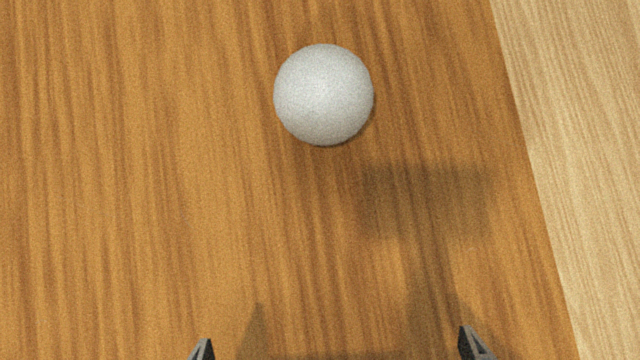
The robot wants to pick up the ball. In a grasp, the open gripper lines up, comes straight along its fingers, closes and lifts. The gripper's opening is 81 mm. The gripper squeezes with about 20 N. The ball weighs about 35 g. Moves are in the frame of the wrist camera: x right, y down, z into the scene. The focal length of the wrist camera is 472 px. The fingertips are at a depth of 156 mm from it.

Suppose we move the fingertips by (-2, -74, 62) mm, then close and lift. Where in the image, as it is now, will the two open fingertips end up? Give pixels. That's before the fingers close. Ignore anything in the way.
(238, 141) and (414, 131)

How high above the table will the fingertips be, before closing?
30 mm

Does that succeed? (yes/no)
no

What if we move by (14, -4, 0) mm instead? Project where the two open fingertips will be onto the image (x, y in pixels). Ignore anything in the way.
(254, 334) and (500, 322)
